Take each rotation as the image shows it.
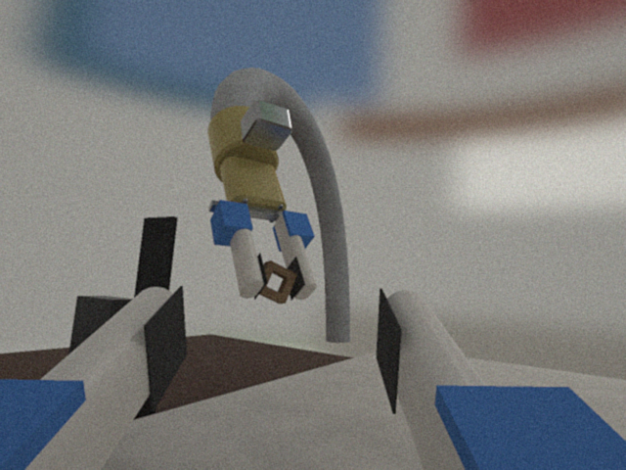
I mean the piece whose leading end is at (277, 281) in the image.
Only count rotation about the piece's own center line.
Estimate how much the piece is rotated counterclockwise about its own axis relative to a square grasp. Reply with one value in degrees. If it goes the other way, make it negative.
-23
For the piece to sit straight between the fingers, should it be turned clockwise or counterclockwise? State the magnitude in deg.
23° counterclockwise
